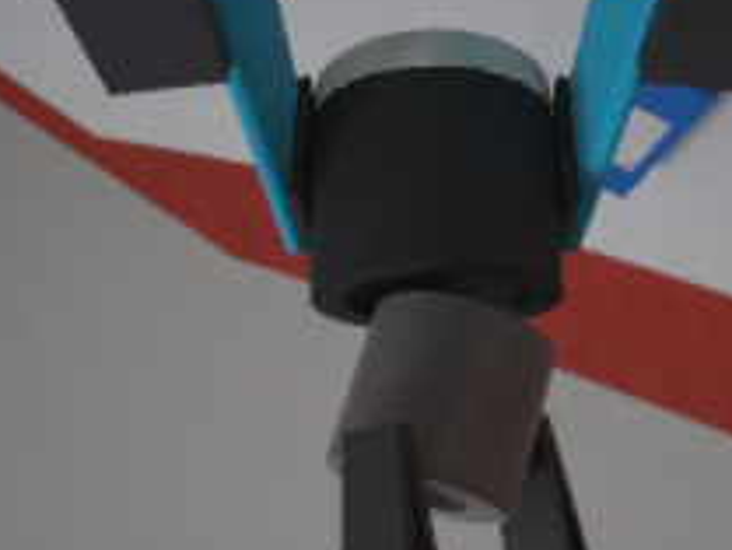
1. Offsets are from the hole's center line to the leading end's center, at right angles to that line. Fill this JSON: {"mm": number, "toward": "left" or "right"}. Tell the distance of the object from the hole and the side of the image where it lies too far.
{"mm": 4, "toward": "right"}
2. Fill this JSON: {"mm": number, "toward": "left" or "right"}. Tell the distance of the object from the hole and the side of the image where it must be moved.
{"mm": 4, "toward": "left"}
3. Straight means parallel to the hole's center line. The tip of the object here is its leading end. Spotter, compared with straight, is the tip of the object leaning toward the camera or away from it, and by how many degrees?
Away from the camera, 10°
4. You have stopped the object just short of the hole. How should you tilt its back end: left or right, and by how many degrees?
Right, 17°
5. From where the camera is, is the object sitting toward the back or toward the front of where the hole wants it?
front
